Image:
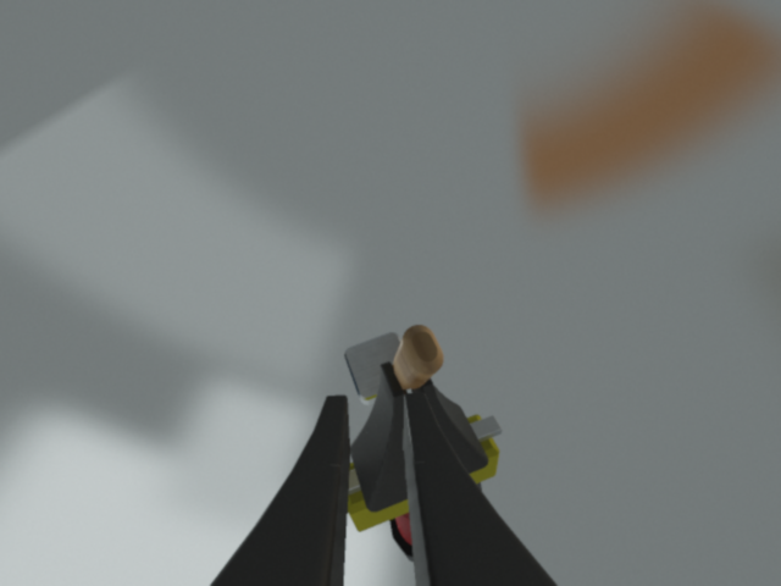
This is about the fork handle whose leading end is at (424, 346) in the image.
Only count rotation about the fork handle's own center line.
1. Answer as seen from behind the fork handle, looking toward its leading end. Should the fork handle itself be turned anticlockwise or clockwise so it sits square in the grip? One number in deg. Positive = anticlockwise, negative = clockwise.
+5

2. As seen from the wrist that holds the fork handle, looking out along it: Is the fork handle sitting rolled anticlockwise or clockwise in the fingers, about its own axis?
Clockwise

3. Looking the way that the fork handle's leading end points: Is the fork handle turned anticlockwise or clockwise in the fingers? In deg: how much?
5° clockwise
